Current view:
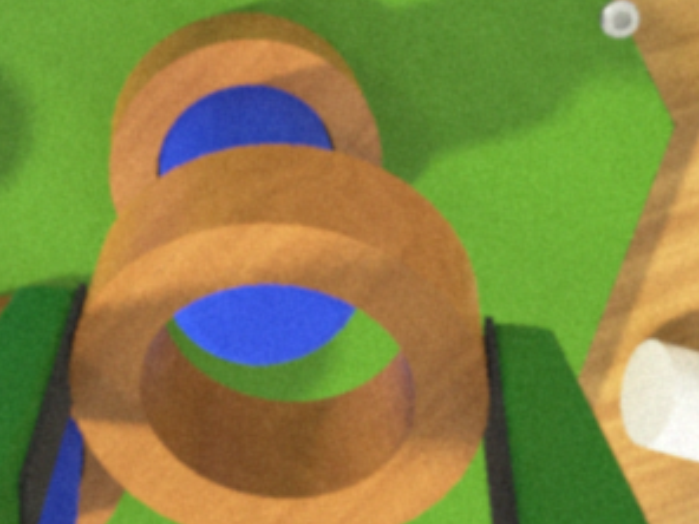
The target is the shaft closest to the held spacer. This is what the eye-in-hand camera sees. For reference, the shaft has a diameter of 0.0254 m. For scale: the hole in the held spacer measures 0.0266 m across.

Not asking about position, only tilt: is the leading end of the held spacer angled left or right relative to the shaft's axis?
Right
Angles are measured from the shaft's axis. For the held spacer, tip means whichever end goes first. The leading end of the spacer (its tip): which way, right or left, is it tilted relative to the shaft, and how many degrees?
Right, 12°
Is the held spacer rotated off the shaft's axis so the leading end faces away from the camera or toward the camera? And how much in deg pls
Toward, 9°
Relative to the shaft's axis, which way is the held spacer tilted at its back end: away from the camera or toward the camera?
Away
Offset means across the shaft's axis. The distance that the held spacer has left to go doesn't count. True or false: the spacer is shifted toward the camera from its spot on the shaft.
True
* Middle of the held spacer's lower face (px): (285, 303)
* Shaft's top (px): (268, 281)
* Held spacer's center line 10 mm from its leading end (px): (278, 375)
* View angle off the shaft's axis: 30°
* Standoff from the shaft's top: 22 mm
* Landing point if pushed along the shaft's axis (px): (265, 207)
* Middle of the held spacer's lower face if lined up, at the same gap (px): (288, 387)
